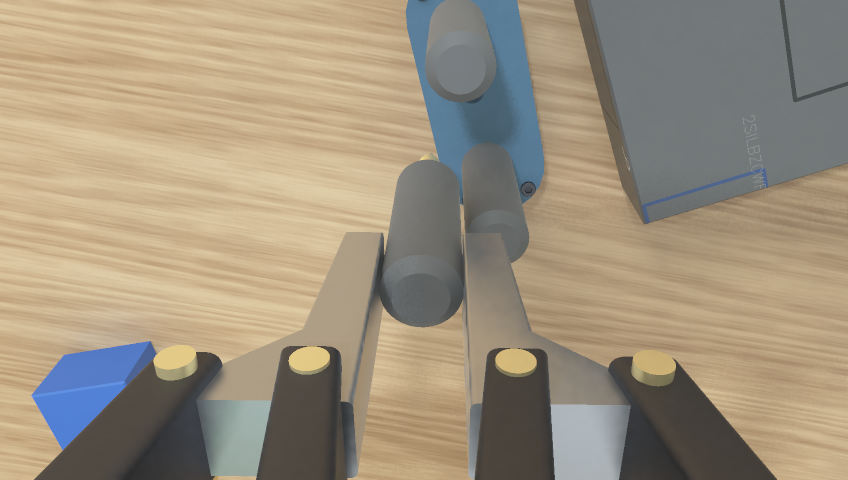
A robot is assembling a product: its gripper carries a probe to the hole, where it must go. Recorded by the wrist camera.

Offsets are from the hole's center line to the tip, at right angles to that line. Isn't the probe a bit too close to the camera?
No
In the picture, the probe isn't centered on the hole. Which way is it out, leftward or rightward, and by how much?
Leftward, 10.4 mm
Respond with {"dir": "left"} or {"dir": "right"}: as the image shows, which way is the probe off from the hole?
{"dir": "left"}
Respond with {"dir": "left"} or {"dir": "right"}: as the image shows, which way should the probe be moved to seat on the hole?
{"dir": "right"}
